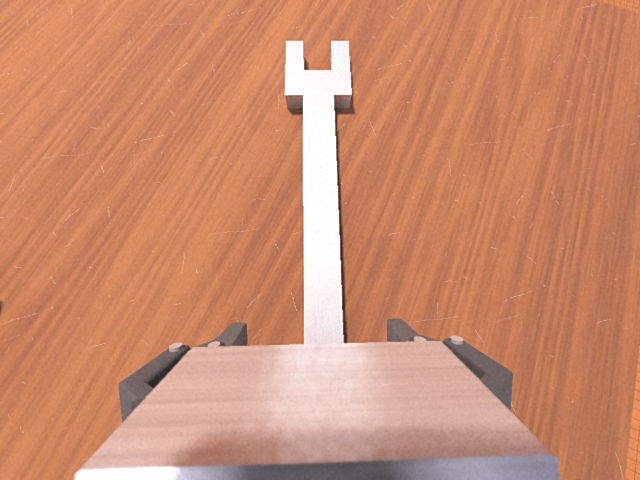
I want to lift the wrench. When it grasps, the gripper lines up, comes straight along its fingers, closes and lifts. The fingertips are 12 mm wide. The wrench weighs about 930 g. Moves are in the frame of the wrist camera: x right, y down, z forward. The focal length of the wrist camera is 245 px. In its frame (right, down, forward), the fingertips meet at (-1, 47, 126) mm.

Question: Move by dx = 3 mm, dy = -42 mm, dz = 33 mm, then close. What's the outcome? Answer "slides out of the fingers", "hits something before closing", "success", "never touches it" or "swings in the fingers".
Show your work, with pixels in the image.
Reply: Open fingertips: (266, 248) and (377, 246)
Their height above the table: 23 mm
Way in: clear.
Between the pads: nothing. They close 7 mm short of it.
Answer: never touches it

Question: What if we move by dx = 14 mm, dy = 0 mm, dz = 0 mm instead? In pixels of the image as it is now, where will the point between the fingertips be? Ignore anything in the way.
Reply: (344, 331)

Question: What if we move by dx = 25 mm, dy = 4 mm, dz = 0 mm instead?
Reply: (365, 339)

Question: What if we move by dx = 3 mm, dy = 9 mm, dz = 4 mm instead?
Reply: (323, 345)

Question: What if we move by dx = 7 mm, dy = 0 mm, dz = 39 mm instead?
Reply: (328, 309)

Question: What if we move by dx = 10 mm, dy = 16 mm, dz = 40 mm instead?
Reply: (333, 332)

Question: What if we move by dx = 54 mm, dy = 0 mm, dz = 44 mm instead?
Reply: (396, 307)

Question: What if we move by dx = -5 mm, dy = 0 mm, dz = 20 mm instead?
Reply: (309, 319)
